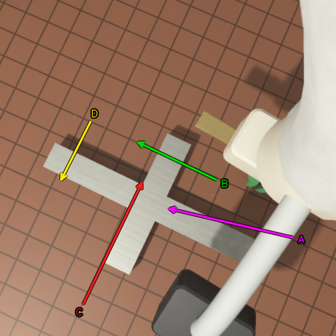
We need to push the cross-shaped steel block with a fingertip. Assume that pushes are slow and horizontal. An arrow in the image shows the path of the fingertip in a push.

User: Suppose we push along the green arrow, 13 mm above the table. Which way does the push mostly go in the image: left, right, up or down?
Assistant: left

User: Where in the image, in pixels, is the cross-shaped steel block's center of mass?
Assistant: [148, 203]

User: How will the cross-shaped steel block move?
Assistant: It slides, and turns counterclockwise by about 35° (seen from above).
